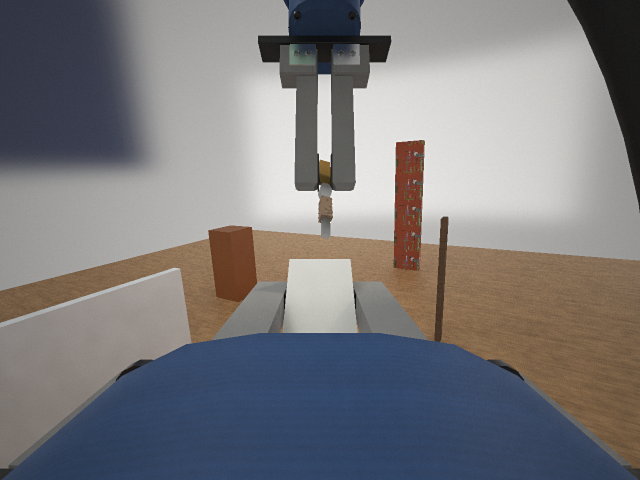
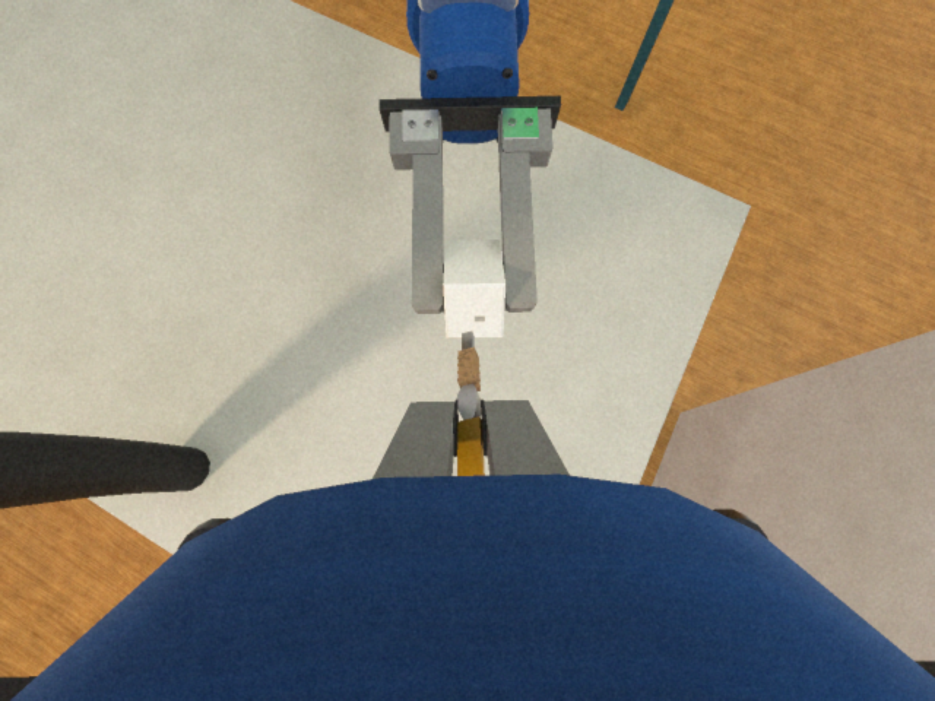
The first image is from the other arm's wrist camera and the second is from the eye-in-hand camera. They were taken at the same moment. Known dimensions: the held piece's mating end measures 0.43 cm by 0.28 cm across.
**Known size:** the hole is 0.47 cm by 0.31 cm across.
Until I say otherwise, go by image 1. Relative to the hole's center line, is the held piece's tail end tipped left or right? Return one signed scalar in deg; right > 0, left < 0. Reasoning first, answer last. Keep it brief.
Tip at (325, 236)
50 mm back along its center line: (324, 179)
If it were straight, that would be at (324, 179)
The difference has a component of 0.0 px left
At about 1.6 px/mm, that's 0.0 / 1.6 = 0.0 mm
Its tail end leans asin(0.0 / 50) = 0° that way
=> 0

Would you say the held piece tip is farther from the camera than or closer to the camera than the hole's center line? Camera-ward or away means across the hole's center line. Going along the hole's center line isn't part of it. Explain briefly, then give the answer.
Image 1: tip at (325, 236), hole at (315, 280)
Image 2: tip at (468, 334), hole at (479, 318)
Let g be the gap along the axis, d the offset away from image 1's camera, and s the offset to the right in image 1
s ≈ 5.2 mm
In image 1 it looks 22.1 mm out along the axis: 0.81 g - 0.59 d + 0.01 s = 22.1
In image 2 it looks 5.7 mm out along the axis: 0.58 g + 0.82 d - 0.04 s = 5.7
Solving: g = 21.4 mm, d = -8.0 mm
=> closer

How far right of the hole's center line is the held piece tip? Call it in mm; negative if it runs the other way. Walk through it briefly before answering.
Tip at (325, 236), hole at (315, 280)
Gap along the axis ≈ 21.5 mm
Pushed straight in, it lands at (326, 269)
Its miss has a component of 11.1 px right
Scale that way ≈ 2.14 px/mm
Offset = 11.1 / 2.14 = 5.2 mm
=> 5.2

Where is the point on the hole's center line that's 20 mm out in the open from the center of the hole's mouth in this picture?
(315, 249)

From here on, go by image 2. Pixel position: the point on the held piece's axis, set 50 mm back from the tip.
(470, 434)

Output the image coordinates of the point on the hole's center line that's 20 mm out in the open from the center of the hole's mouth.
(481, 347)

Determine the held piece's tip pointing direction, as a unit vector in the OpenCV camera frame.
[-0.01, -0.63, 0.77]

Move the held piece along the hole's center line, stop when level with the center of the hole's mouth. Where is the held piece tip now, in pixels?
(467, 304)
